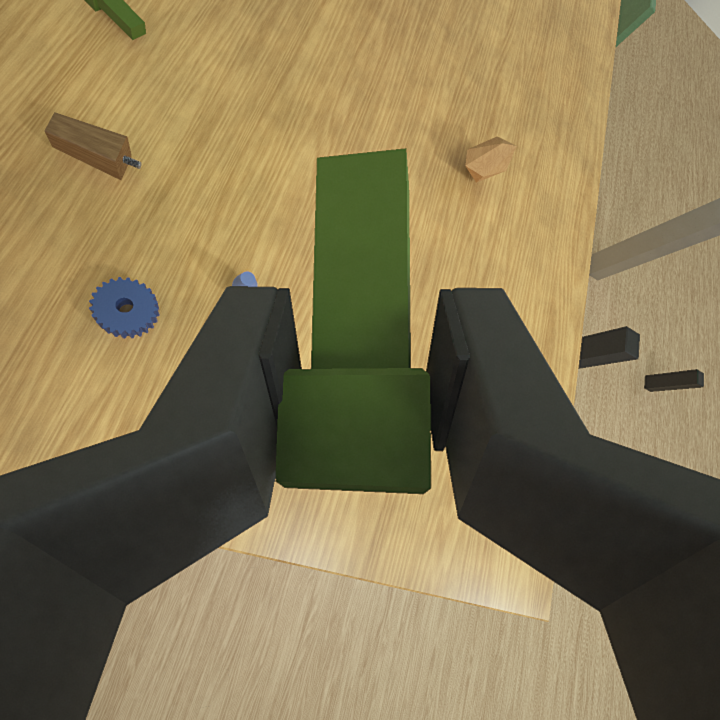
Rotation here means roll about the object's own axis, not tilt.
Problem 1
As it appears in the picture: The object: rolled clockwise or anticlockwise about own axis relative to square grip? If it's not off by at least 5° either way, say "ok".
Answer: anticlockwise
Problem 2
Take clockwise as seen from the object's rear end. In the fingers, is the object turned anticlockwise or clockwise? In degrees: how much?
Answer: anticlockwise, 9°
